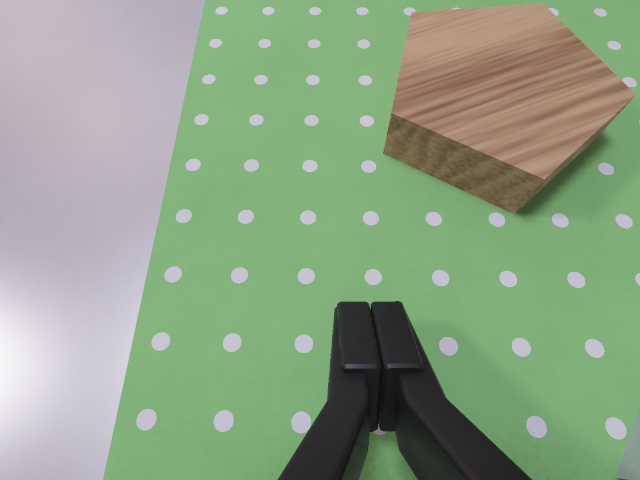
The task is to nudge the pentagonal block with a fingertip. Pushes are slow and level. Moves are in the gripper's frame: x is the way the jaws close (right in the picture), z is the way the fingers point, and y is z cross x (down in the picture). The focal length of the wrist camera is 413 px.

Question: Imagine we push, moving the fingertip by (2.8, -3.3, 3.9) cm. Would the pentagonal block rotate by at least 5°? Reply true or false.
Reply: false
